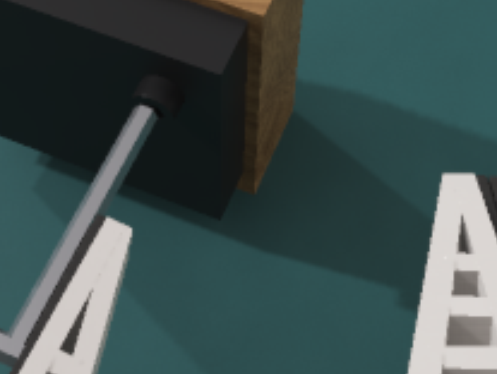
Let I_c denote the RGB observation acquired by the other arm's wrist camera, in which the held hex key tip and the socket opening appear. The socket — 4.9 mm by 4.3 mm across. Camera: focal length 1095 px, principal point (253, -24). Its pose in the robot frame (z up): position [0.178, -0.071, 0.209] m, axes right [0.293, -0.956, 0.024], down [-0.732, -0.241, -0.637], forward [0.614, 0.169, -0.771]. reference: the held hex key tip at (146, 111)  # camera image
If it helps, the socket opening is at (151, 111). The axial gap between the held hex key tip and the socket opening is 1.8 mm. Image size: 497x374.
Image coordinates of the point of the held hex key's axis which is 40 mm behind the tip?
(28, 324)
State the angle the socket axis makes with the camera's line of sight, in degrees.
62.0°
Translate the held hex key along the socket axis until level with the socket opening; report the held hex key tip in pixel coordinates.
(151, 102)
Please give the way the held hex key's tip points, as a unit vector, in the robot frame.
[1.00, -0.09, 0.00]
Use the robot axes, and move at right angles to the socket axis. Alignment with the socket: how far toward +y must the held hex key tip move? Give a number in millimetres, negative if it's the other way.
+0.1
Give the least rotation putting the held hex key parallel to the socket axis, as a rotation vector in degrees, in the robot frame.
[0, 0, 0]
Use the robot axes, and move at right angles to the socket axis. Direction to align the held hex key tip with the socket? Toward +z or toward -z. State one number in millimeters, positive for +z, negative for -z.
-2.9
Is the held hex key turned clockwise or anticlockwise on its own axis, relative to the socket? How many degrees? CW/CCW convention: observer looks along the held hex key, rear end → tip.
Can't tell exactly from this view: probably between 31.0° clockwise and 14.0° anticlockwise. A closer look or another angle would help.
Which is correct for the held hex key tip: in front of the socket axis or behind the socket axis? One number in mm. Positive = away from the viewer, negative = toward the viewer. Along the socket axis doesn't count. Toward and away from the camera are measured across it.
-2.8
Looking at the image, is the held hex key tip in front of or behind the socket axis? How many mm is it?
in front, 2.8 mm
